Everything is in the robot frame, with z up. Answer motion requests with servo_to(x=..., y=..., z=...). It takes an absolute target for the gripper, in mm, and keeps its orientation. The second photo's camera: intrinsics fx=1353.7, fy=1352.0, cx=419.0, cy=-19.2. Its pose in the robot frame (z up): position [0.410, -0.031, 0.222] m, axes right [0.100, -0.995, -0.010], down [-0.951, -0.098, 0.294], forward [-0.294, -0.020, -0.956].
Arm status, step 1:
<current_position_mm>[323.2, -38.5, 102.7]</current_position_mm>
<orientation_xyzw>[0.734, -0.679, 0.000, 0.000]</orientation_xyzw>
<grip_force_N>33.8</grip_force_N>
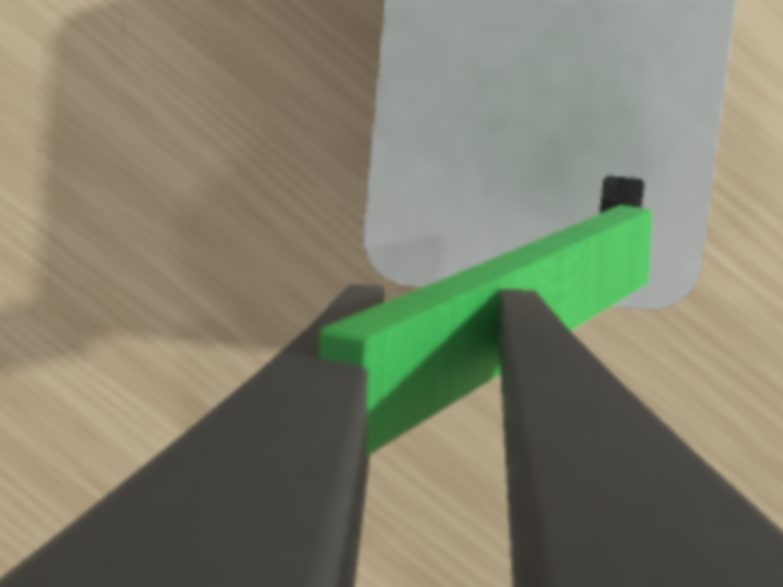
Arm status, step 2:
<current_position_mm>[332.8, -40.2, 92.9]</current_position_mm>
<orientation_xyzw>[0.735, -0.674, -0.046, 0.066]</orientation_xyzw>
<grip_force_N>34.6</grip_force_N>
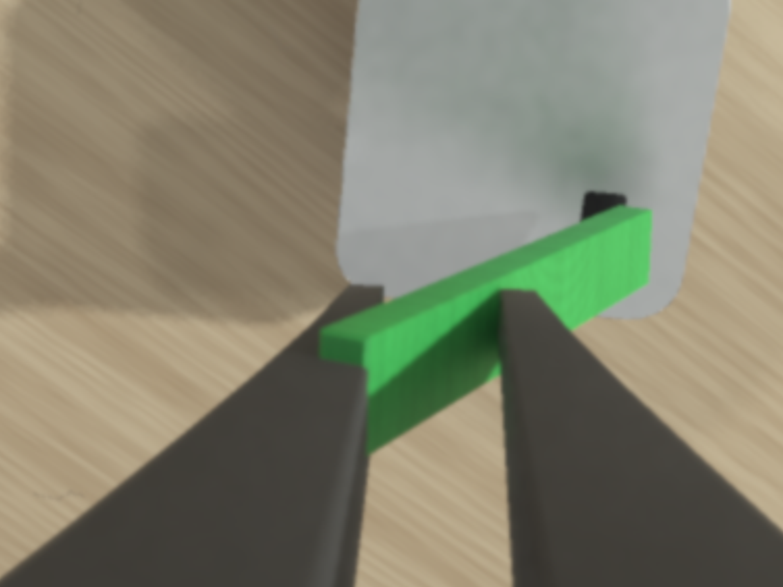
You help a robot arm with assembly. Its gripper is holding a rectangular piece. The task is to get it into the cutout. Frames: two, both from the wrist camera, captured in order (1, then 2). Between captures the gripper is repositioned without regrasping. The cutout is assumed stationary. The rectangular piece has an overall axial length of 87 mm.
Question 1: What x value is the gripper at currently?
332.8 mm
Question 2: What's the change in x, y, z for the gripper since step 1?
[9.6, -1.7, -9.8]
